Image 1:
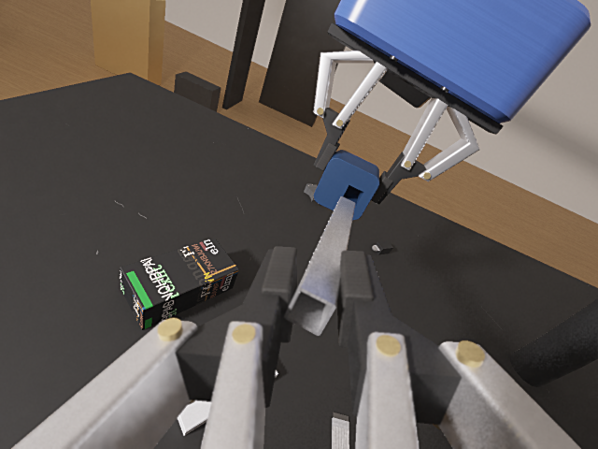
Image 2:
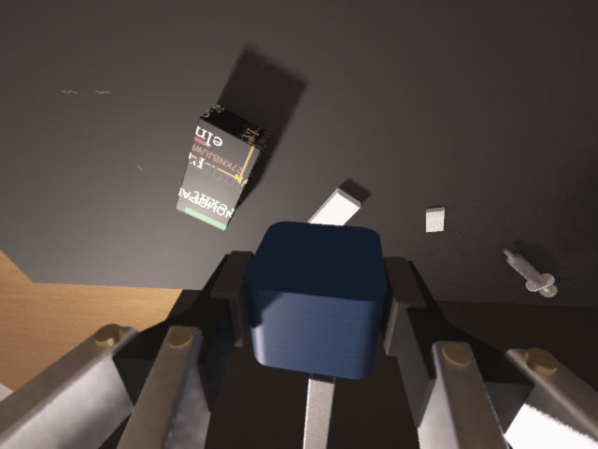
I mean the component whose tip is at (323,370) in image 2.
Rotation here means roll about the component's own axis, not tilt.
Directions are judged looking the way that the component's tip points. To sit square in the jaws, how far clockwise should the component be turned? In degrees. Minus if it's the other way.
-22
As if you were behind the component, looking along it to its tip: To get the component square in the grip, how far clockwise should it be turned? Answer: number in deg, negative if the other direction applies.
-22
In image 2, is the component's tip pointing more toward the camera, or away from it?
toward
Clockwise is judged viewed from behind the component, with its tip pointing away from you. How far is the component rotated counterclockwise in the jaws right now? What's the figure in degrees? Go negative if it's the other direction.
-22
